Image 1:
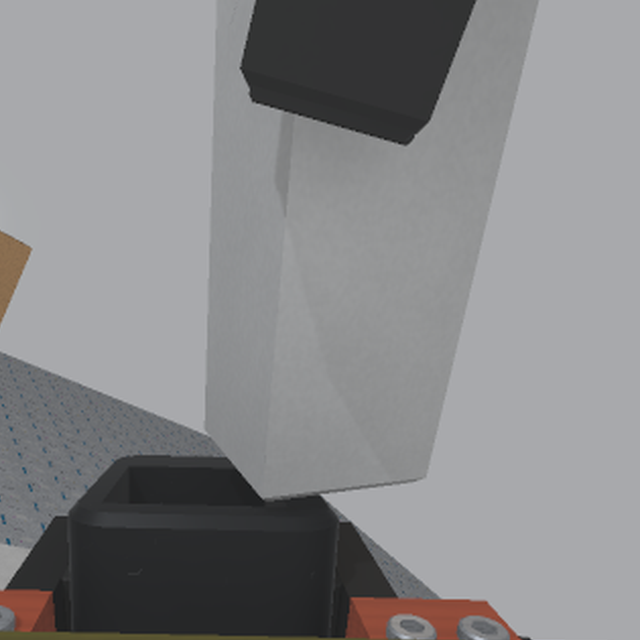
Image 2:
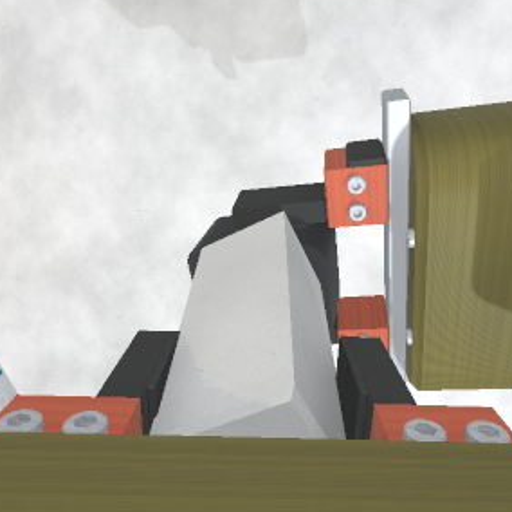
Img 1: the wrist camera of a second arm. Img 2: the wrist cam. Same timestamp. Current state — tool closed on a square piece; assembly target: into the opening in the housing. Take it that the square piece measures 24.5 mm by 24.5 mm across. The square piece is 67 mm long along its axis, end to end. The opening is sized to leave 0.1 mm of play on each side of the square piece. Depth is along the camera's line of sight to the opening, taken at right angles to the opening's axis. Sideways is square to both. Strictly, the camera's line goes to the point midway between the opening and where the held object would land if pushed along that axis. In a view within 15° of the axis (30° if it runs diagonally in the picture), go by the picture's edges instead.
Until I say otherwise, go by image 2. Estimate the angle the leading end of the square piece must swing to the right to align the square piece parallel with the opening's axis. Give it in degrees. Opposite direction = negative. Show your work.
Leading end at (262, 264)
50 mm back along its center line: (258, 392)
If it were straight, that would be at (199, 395)
The difference has a component of 53.0 px to the right
At about 5.27 px/mm, that's 53.0 / 5.27 = 10.1 mm
Its rear end leans asin(10.1 / 50) = 12° that way, so its leading end points to the left
Answer: 12
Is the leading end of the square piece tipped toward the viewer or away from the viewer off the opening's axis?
away
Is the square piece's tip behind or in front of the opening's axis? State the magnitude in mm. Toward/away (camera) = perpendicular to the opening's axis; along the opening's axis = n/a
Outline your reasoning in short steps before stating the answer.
Image 2: leading end at (262, 264), opening at (270, 303)
Image 1: leading end at (304, 458), opening at (196, 483)
Let g be the gap along the axis, d the offset away from image 2's camera, and s the offset to the right in image 2
s ≈ -6.7 mm
In image 2 it looks -9.2 mm out along the axis: 0.61 g + 0.79 d + 0.03 s = -9.2
In image 1 it looks 4.1 mm out along the axis: 0.97 g + 0.11 d - 0.2 s = 4.1
Solving: g = 4.5 mm, d = -14.9 mm
Answer: in front, 14.9 mm
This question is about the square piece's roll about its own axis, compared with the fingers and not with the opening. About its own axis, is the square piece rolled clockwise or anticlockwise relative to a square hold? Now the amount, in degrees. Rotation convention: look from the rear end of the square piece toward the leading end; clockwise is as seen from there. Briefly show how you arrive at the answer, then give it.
Across its leading end, its midline runs from (228, 279) to (298, 248)
Square in the fingers, that would run from (223, 263) to (302, 265)
So it's rolled about 28° anticlockwise
Answer: anticlockwise, 28°
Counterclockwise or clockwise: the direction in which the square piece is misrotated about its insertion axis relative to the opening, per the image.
counterclockwise
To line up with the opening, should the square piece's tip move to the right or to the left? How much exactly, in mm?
right, 6.7 mm
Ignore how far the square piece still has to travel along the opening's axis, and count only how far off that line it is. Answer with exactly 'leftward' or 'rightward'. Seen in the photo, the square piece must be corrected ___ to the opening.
rightward
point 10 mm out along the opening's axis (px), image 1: (197, 419)
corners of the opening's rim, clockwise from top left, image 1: (128, 465), (266, 469), (287, 507), (101, 503)
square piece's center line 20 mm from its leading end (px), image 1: (320, 324)
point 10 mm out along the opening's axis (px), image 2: (262, 323)
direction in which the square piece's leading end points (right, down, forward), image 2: [-0.01, -0.54, 0.84]
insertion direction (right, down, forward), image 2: [0.22, -0.55, 0.80]
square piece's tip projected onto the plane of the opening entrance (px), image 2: (266, 256)
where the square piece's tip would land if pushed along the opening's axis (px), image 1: (302, 487)
